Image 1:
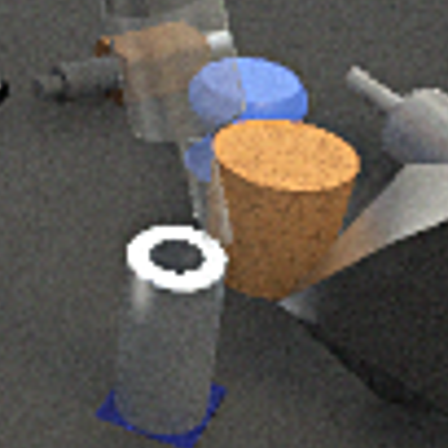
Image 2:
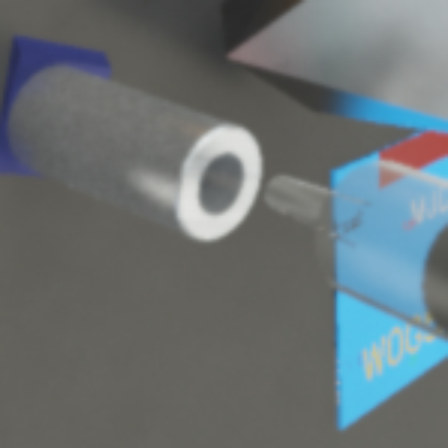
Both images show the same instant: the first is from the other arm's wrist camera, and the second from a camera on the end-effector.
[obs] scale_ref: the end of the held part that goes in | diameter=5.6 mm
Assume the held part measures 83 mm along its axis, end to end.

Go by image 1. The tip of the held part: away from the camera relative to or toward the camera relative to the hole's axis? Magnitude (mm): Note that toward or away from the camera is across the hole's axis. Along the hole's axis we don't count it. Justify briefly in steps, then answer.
Image 1: tip at [218, 241], hole at [177, 255]
Image 2: tip at [279, 192], hole at [221, 184]
Let g be the gap along the axis, d the offset away from image 1's camera, and s the offset to the right in image 1
s ≈ 6.0 mm
In image 1 it looks 3.0 mm out along the axis: 0.77 g + 0.63 d - 0.01 s = 3.0
In image 2 it looks 7.4 mm out along the axis: 0.78 g - 0.28 d + 0.56 s = 7.4
Solving: g = 4.8 mm, d = -1.0 mm
Final answer: Toward, 1.0 mm
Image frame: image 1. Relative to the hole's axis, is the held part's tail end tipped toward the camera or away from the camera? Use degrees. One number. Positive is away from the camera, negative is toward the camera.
8
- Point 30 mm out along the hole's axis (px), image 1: [194, 99]
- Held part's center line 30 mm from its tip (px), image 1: [177, 68]
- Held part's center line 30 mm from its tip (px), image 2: [413, 245]
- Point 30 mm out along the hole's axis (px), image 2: [404, 255]
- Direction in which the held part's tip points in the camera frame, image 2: [-0.66, -0.20, 0.73]
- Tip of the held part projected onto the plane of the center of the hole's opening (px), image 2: [252, 181]
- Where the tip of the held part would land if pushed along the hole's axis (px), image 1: [215, 264]
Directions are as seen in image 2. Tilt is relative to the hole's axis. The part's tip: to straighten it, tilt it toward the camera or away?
Toward, by 19°.
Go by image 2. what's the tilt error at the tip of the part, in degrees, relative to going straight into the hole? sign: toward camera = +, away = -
-19°
